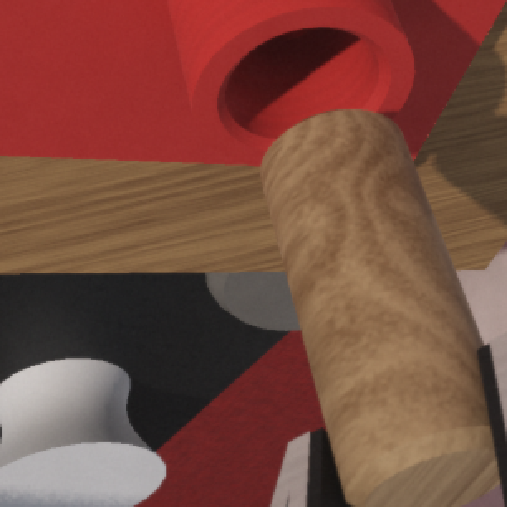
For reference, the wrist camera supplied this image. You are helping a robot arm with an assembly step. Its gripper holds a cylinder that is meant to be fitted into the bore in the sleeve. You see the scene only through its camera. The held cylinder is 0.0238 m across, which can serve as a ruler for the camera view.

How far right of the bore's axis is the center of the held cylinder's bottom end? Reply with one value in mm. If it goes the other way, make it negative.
0.9
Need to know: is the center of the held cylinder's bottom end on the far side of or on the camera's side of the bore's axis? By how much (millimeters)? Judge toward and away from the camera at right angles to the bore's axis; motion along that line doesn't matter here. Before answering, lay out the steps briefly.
Tip at (330, 151), bore at (305, 93)
Gap along the axis ≈ 11.3 mm
Pushed straight in, it lands at (313, 100)
Its miss has a component of 9.7 px away from the camera
Scale that way ≈ 3.98 px/mm
Offset = 9.7 / 3.98 = 2.4 mm
Answer: far side, 2.4 mm
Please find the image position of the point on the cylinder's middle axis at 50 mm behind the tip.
(422, 436)
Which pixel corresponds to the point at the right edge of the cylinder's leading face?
(388, 132)
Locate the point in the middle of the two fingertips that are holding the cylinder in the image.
(413, 406)
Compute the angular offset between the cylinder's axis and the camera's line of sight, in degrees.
52 deg
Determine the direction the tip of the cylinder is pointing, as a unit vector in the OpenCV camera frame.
[-0.25, -0.74, 0.62]
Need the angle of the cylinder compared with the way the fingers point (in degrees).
28 deg
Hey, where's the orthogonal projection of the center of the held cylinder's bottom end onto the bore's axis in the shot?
(321, 144)
